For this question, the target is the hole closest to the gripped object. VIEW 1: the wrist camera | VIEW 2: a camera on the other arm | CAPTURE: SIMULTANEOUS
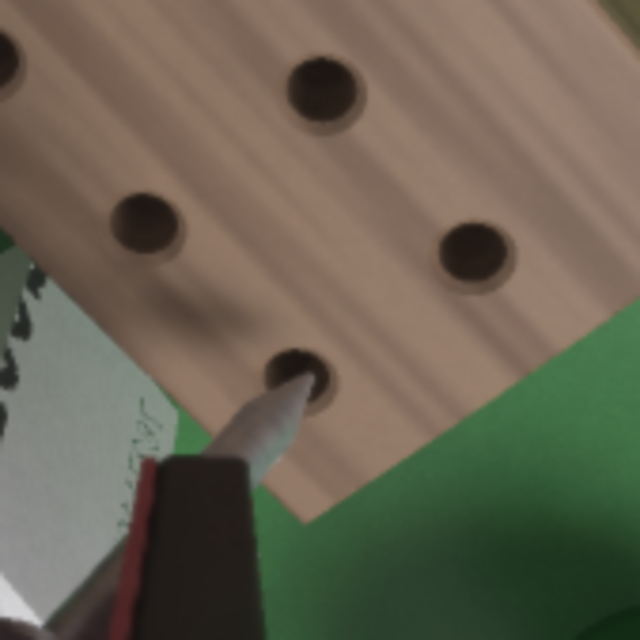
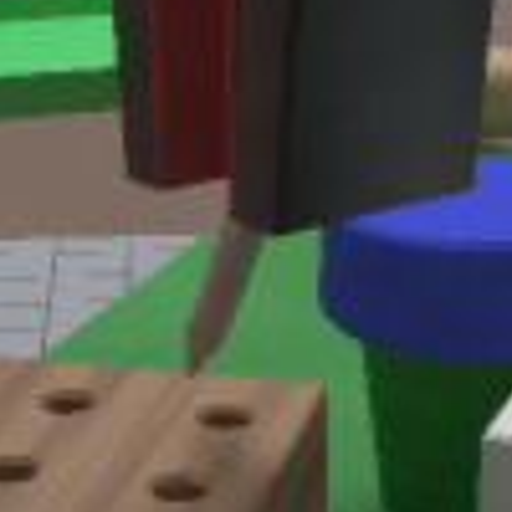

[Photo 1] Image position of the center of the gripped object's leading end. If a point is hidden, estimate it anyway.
(309, 376)
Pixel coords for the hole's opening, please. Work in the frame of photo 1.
(295, 382)
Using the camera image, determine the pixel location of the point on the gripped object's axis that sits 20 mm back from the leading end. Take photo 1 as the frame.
(167, 538)
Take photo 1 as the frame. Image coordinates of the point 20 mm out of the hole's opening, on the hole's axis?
(282, 545)
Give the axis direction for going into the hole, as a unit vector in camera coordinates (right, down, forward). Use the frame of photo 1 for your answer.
[0.00, -0.35, 0.94]
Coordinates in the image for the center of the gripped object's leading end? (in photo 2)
(188, 377)
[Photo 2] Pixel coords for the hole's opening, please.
(225, 416)
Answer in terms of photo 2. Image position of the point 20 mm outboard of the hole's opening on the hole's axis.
(223, 223)
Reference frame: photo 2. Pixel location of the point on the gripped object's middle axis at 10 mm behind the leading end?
(216, 301)
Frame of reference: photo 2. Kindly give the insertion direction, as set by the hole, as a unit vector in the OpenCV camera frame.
[-0.02, 0.93, 0.37]
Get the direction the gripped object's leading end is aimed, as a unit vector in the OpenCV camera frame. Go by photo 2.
[-0.33, 0.73, 0.60]
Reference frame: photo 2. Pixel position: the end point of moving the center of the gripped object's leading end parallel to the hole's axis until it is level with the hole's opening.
(189, 420)
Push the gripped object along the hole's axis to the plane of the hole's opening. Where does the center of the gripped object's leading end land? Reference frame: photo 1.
(312, 343)
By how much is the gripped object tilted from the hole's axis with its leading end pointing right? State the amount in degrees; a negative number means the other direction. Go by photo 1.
25
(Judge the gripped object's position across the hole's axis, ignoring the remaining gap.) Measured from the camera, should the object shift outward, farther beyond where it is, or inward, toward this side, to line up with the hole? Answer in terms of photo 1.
Outward
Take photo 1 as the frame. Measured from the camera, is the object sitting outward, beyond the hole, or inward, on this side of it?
Inward
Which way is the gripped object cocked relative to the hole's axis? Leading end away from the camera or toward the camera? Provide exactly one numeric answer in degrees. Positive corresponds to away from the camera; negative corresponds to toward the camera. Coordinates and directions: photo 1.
-5
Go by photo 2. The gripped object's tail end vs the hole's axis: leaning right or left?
right
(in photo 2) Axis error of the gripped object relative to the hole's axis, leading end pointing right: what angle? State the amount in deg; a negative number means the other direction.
-16
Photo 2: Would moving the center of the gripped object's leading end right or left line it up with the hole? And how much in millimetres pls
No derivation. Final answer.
4 mm right
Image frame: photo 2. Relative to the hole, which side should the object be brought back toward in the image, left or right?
Right
